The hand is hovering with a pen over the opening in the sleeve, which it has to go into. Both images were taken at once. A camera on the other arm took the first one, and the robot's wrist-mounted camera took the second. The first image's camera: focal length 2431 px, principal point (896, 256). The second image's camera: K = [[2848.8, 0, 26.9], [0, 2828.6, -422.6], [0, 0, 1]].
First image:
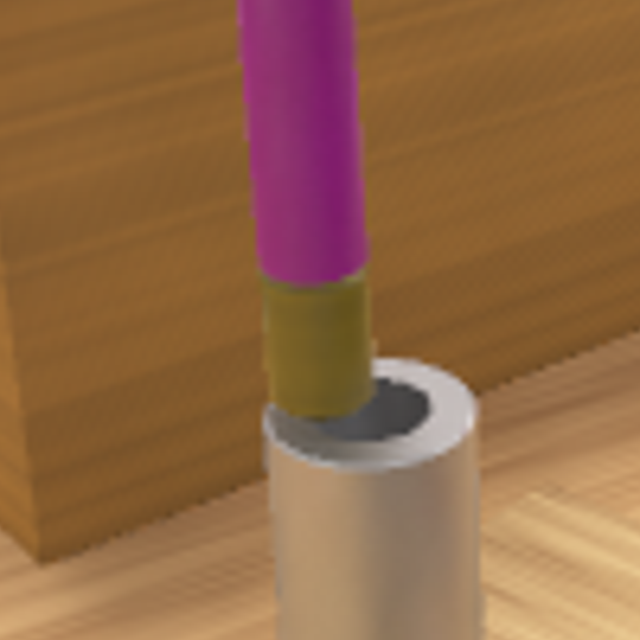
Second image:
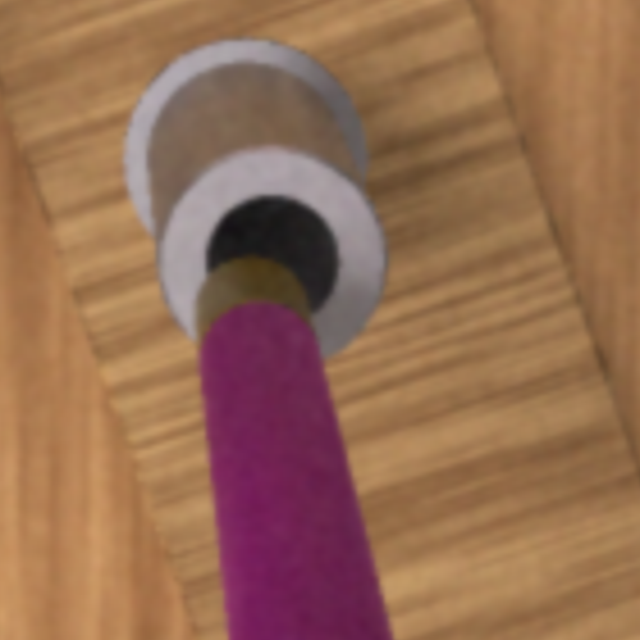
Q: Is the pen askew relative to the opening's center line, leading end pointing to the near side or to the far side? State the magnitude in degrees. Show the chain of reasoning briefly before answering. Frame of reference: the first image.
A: If it were straight, the pen would be seen about 59° from end-on
It's seen about 59° from end-on
Its back end leans 59 - 59 = 0°
Answer: 0°
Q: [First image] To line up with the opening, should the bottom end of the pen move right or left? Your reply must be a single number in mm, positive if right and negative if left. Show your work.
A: Leading end at (323, 400), opening at (370, 409)
Gap along the axis ≈ 1.2 mm
Pushed straight in, it lands at (324, 412)
Its miss has a component of 46.9 px left
Scale that way ≈ 11.92 px/mm
Offset = 46.9 / 11.92 = 3.9 mm
Answer: 3.9
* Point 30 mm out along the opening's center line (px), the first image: (355, 91)
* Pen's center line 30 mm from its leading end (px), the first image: (300, 78)
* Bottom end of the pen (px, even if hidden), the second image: (250, 310)
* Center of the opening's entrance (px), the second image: (272, 261)
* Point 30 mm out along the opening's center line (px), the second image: (301, 373)
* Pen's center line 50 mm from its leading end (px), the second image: (292, 539)
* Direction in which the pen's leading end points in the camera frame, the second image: [0.03, -0.02, 1.00]
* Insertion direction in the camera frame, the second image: [0.02, -0.01, 1.00]
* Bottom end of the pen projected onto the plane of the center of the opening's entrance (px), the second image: (249, 306)
